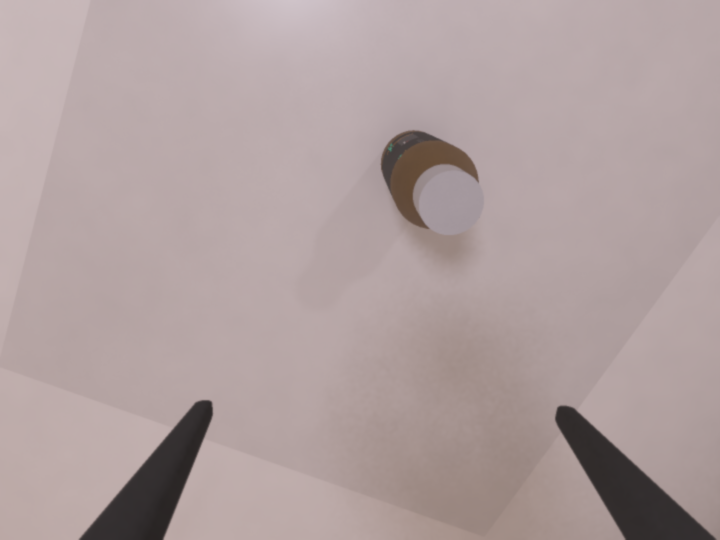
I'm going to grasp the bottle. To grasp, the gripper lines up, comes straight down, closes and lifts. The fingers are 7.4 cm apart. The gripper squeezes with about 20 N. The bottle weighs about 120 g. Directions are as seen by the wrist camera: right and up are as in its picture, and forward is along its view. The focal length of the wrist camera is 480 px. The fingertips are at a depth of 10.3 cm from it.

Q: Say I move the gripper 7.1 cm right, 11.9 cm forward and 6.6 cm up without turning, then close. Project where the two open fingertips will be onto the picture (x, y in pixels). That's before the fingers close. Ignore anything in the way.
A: (445, 190) and (603, 195)

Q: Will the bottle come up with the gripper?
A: No

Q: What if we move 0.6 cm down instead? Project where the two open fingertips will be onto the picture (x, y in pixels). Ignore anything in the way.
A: (212, 436) and (555, 441)

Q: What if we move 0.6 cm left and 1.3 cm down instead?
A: (186, 469) and (529, 472)

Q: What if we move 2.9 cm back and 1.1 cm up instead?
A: (155, 388) and (629, 396)

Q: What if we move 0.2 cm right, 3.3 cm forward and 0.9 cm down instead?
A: (256, 405) and (516, 409)
